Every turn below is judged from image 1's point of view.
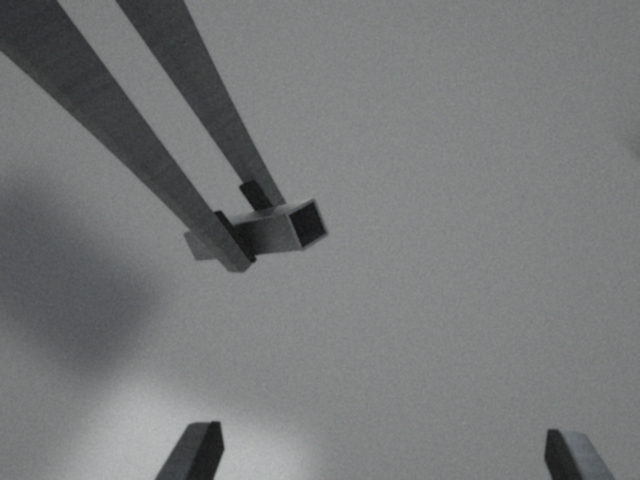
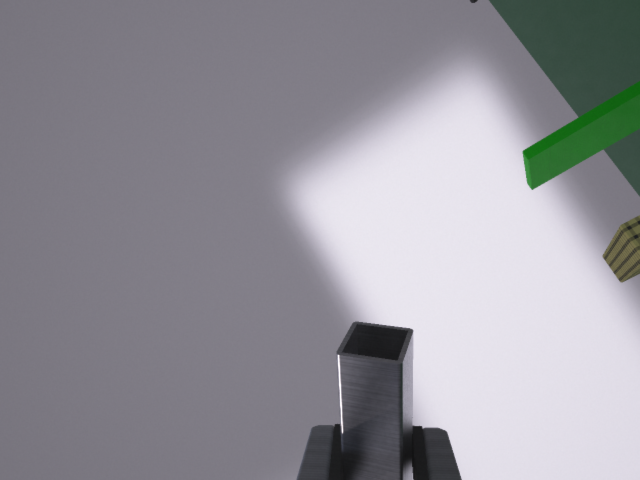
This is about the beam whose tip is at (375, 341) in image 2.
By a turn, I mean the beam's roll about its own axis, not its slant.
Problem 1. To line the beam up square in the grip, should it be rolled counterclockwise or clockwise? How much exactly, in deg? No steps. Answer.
Counterclockwise, 14 deg

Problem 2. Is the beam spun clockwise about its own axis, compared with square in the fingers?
Yes
